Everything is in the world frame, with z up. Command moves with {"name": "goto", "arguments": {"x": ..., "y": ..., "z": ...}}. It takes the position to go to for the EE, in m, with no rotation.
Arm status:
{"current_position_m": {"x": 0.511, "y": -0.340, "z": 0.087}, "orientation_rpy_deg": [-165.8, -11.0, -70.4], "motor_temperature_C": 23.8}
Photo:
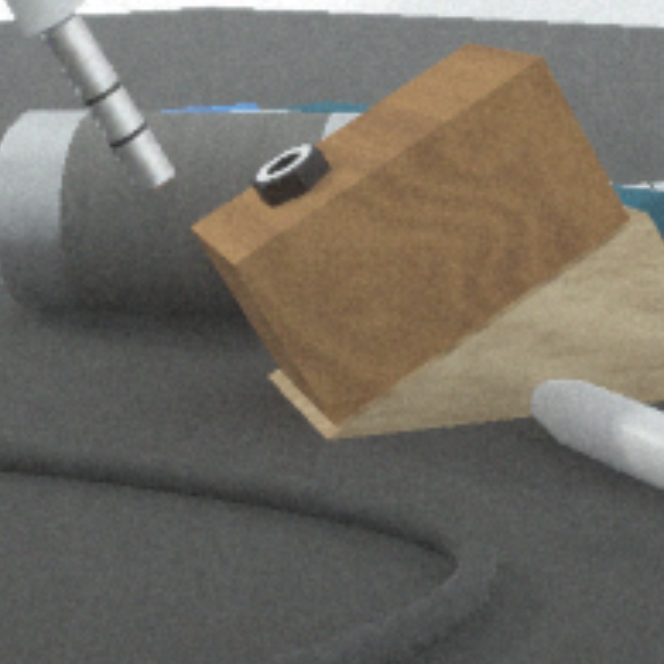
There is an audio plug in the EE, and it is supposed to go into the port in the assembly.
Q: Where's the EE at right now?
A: {"x": 0.511, "y": -0.340, "z": 0.087}
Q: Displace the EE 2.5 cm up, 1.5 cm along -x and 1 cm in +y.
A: {"name": "goto", "arguments": {"x": 0.496, "y": -0.330, "z": 0.112}}
